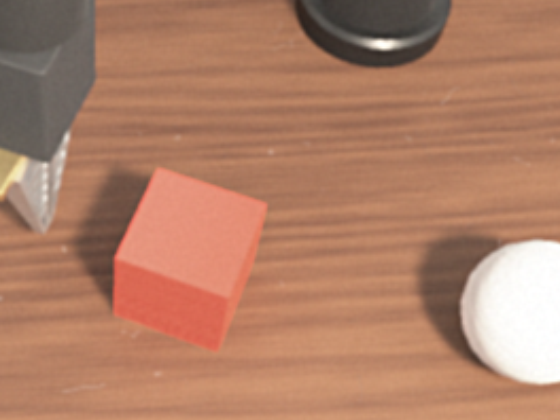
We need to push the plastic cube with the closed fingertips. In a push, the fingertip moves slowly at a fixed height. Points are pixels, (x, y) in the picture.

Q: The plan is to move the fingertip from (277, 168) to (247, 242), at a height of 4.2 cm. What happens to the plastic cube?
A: It slides, and turns clockwise by about 25° (seen from above).
